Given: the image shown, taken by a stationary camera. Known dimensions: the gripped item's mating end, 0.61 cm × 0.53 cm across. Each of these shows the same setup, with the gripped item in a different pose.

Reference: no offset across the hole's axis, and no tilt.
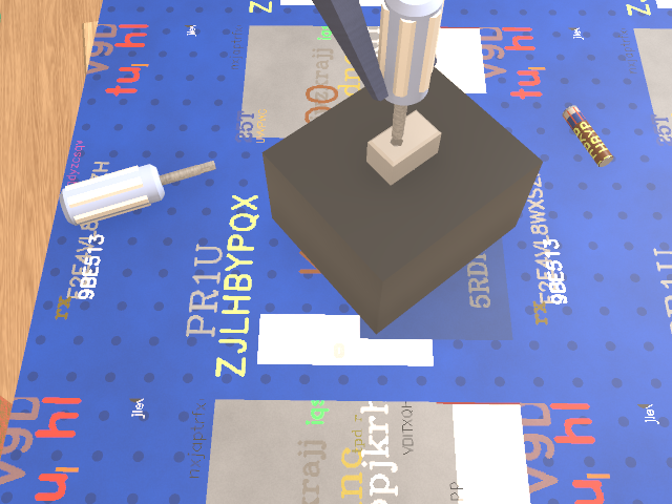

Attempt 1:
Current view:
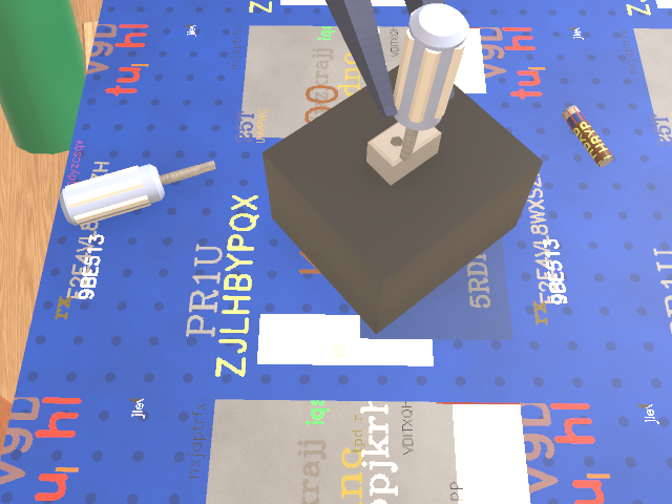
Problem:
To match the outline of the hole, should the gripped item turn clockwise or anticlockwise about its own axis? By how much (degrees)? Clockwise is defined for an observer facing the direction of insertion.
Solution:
0°
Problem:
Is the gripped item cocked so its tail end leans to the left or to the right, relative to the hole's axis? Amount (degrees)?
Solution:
4° right
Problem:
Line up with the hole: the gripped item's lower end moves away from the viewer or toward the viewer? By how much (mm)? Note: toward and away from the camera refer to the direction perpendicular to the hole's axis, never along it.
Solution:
9.0 mm away
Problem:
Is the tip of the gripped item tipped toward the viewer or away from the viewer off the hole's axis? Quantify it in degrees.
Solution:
1° away
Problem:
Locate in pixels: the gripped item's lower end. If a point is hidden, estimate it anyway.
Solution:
x=405, y=156
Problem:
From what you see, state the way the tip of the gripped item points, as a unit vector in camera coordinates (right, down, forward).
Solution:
[-0.06, 0.45, 0.89]

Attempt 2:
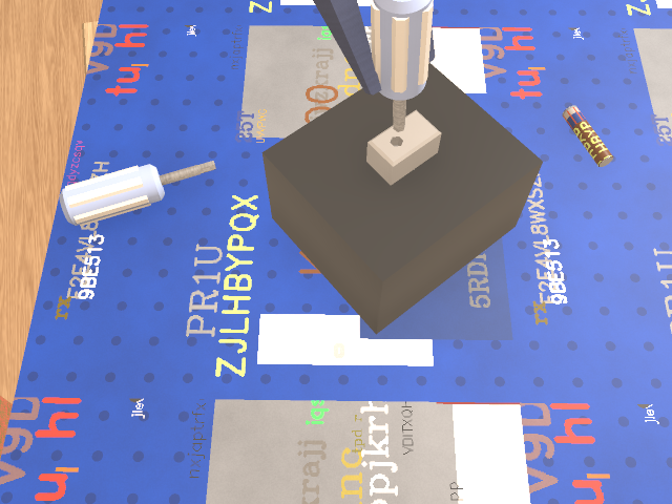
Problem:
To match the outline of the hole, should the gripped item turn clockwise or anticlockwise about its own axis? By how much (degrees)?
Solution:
7° clockwise
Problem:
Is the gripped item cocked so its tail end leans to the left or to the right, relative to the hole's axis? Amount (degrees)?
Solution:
3° left
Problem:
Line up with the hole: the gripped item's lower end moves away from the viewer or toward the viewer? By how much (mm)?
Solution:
1.8 mm away
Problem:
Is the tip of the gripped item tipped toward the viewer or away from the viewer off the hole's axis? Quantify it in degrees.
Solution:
4° away
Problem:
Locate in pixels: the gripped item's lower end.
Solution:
x=398, y=127
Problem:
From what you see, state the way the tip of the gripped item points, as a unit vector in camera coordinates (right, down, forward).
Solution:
[0.06, 0.42, 0.91]

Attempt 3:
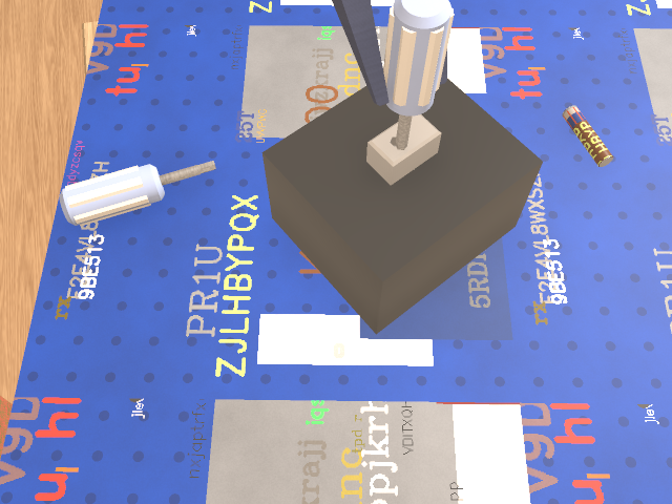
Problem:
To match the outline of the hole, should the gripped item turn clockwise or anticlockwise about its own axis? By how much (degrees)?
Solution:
16° anticlockwise
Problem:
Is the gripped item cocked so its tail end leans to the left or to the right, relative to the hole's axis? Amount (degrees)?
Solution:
1° right
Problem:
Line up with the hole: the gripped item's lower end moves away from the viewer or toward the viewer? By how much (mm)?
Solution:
2.6 mm away
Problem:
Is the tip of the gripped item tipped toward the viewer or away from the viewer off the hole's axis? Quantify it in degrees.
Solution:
1° toward
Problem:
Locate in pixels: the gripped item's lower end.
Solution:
x=401, y=146
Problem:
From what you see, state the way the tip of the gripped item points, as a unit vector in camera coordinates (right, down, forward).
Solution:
[-0.02, 0.48, 0.88]

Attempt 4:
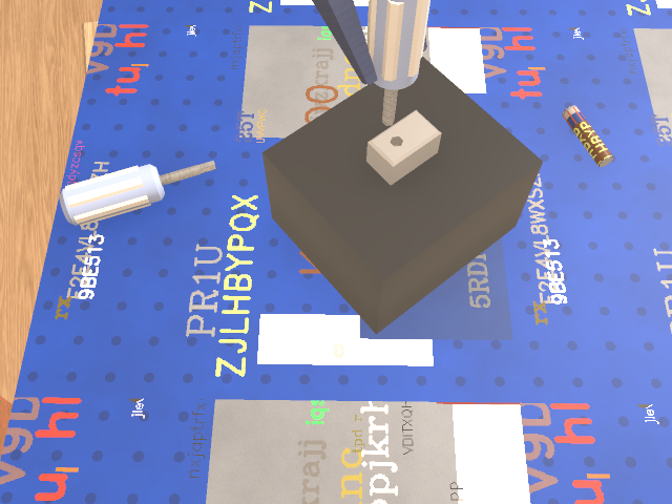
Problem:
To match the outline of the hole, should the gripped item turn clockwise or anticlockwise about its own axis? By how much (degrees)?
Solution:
1° anticlockwise
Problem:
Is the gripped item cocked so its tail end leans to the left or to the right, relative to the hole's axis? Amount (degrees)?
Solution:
0°
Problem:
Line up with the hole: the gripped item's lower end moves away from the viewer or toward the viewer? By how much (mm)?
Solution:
4.9 mm toward
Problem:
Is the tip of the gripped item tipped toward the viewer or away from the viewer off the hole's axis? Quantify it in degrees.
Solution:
0°
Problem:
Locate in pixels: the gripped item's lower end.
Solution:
x=388, y=121
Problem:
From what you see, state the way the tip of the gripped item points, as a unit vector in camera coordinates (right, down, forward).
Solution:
[0.00, 0.47, 0.88]

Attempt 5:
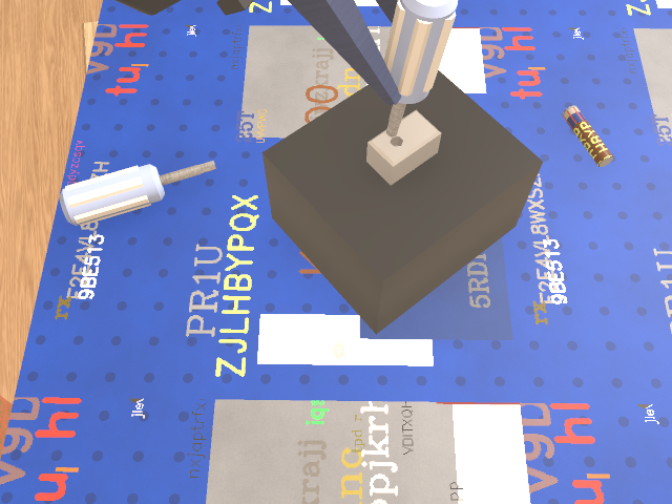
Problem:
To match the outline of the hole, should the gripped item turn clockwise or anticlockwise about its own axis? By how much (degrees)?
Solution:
2° clockwise
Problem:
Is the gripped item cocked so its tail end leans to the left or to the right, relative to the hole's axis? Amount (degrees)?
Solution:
6° right
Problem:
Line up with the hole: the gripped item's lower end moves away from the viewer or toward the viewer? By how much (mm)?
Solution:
2.2 mm toward
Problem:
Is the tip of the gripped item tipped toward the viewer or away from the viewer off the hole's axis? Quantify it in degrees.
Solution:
0°
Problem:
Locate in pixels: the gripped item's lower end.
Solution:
x=391, y=132
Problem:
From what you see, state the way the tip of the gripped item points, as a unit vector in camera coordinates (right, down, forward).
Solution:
[-0.10, 0.45, 0.89]

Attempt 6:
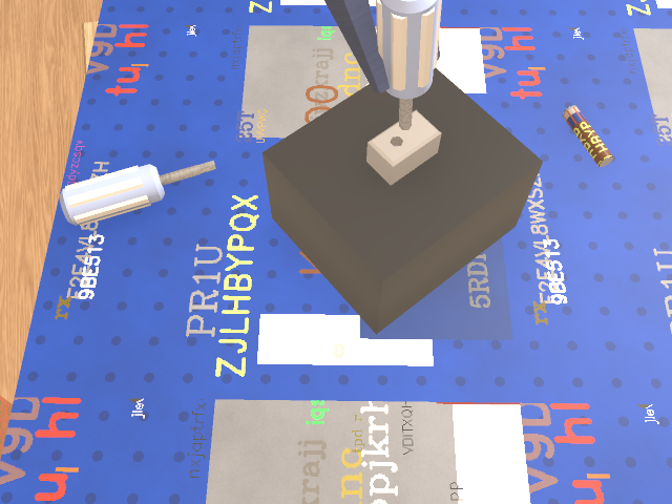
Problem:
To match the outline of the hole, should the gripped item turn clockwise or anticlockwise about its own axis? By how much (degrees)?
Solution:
9° anticlockwise
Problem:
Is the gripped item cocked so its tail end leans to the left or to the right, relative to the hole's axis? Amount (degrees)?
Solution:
3° left
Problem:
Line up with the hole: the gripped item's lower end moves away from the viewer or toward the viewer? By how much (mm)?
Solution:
1.6 mm toward
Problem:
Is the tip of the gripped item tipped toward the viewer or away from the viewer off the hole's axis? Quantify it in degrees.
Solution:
4° away
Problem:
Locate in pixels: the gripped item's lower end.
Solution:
x=405, y=126
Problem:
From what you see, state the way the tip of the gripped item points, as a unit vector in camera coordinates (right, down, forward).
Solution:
[0.07, 0.42, 0.90]

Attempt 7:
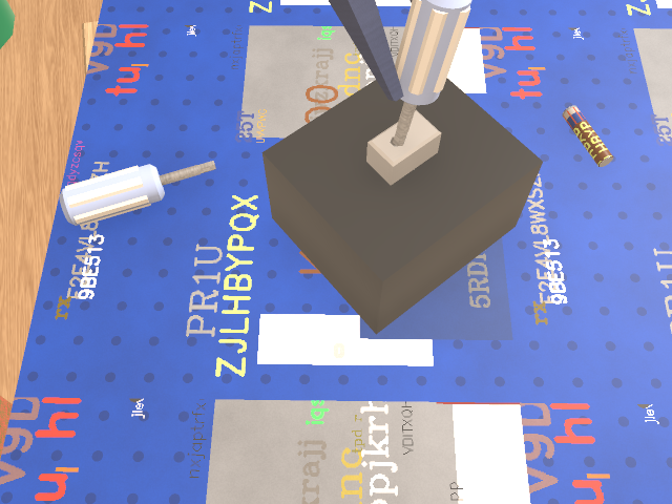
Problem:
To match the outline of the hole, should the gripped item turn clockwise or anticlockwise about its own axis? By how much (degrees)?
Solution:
0°
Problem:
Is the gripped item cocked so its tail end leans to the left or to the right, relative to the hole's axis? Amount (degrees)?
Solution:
7° right
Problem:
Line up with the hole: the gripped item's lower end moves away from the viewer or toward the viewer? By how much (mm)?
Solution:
1.0 mm away
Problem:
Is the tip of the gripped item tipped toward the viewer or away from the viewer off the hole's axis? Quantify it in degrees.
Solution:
8° toward
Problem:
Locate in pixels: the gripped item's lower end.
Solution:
x=398, y=142
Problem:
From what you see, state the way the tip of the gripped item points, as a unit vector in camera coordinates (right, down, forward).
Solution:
[-0.14, 0.56, 0.81]
